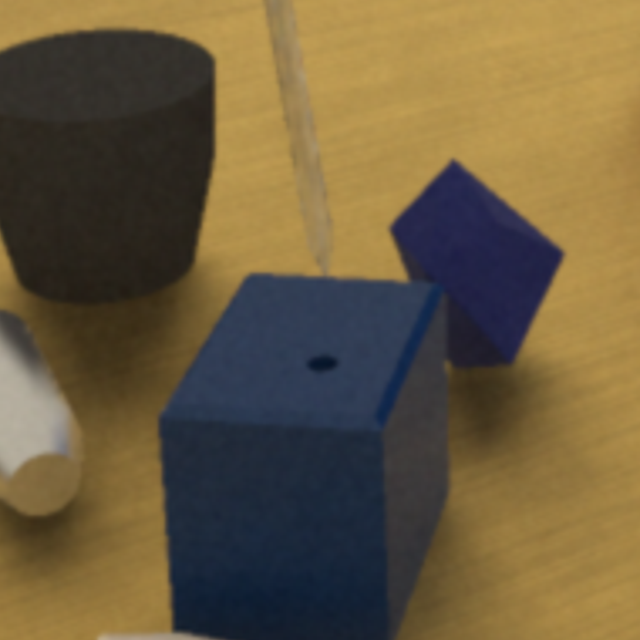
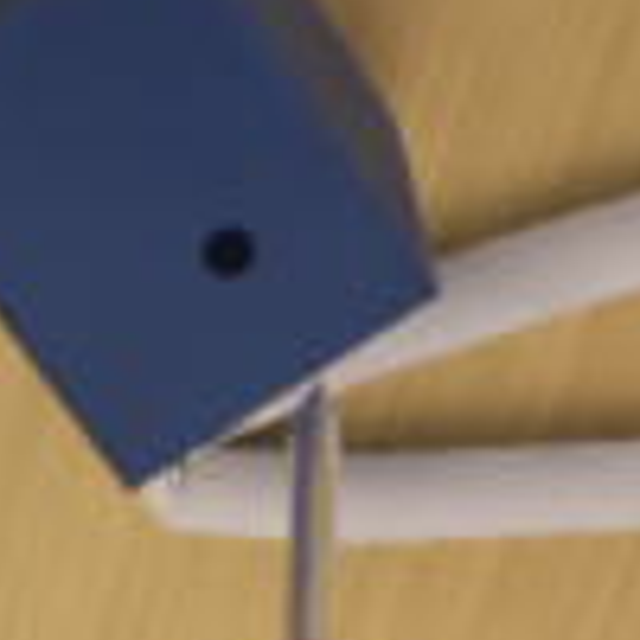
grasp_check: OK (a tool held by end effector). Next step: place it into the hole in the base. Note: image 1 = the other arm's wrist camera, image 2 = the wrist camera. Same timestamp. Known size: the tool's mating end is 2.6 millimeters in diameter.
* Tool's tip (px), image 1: (327, 277)
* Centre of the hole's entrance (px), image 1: (322, 363)
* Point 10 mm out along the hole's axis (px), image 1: (318, 274)
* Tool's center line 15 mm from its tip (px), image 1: (302, 136)
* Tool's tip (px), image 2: (318, 382)
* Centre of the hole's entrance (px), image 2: (229, 252)
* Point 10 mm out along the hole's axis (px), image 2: (240, 325)
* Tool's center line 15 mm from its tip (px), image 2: (312, 524)
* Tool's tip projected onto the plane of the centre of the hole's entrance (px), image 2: (301, 291)
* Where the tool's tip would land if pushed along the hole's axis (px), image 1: (331, 388)
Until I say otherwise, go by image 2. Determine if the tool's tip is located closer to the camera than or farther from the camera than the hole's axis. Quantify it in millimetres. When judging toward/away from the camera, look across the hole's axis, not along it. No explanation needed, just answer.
3.4 mm farther
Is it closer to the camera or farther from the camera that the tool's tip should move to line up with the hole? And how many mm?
3.4 mm closer
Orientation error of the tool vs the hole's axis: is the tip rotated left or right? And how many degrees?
6° right
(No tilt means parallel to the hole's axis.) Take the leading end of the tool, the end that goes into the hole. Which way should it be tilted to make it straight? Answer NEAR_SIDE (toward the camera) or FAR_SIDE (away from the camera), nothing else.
FAR_SIDE
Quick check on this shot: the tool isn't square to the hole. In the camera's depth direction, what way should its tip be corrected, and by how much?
Away from the camera, 3°
